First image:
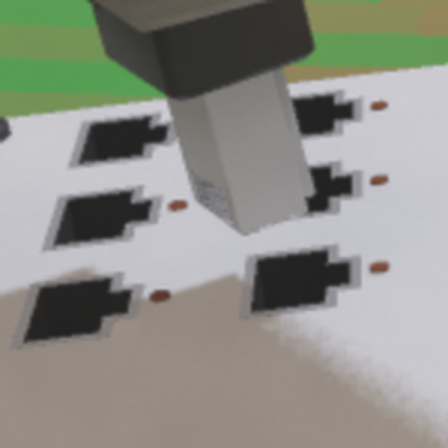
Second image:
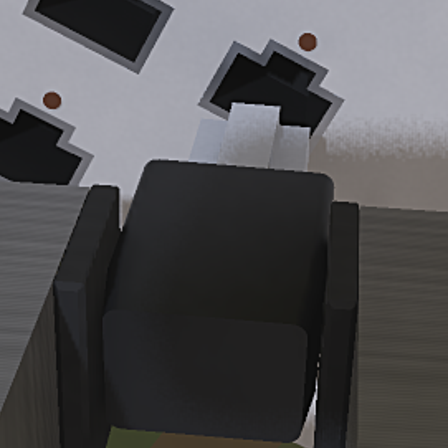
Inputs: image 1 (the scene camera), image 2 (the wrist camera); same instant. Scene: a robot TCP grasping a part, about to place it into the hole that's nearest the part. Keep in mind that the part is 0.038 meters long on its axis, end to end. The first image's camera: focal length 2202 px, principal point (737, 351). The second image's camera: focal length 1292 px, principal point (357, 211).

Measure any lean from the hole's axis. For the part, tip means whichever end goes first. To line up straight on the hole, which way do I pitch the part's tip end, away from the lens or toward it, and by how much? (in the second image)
Away from the lens, 3°
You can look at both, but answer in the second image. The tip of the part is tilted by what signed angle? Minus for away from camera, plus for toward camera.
+3°
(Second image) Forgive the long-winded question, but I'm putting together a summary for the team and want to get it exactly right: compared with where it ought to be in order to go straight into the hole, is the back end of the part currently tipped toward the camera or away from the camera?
Away
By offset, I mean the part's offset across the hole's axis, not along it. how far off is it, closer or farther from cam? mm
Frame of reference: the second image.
farther, 2.1 mm
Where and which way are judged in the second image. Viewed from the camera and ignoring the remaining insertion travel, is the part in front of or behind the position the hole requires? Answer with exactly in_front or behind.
behind
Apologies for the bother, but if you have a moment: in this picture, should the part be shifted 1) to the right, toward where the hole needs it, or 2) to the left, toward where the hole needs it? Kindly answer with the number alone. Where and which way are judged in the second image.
1
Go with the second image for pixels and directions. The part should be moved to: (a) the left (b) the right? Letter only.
b
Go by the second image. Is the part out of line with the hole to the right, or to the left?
left
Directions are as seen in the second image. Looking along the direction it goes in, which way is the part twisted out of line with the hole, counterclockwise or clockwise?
It's twisted 26° counterclockwise out of line.
